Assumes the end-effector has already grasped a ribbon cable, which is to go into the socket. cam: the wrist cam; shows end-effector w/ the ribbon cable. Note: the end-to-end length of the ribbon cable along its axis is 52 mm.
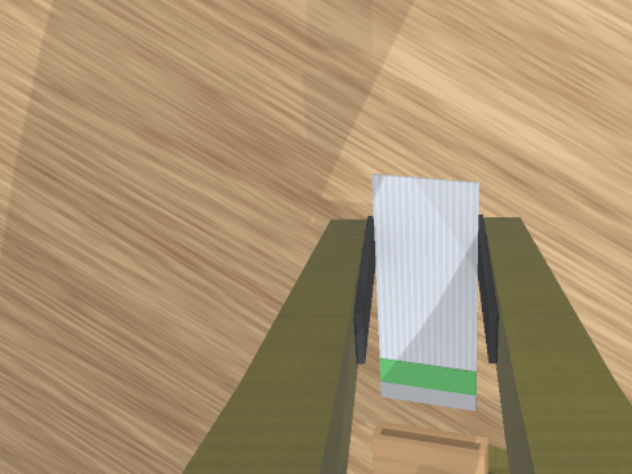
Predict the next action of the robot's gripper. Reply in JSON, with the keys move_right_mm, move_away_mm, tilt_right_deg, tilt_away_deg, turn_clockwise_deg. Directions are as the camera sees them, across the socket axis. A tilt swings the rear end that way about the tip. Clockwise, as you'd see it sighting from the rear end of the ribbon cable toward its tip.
{"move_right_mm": 0.1, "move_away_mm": 0.3, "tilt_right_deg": -1, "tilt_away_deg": 0, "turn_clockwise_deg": 0}
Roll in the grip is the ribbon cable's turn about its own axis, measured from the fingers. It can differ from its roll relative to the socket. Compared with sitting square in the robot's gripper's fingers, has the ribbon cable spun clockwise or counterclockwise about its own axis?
Clockwise
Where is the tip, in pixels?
[428, 402]
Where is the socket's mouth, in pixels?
[429, 437]
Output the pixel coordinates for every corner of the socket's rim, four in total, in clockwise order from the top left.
[383, 426], [479, 441], [477, 449], [380, 433]
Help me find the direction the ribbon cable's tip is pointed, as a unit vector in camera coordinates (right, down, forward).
[0.03, 0.92, 0.39]
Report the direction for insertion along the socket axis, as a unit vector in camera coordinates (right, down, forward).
[0.04, 0.92, 0.39]
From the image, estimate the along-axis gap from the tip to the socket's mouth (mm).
9.9 mm
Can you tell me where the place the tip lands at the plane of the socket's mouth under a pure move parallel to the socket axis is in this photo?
[429, 438]
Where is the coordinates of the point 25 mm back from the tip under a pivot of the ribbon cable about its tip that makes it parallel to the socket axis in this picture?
[425, 302]
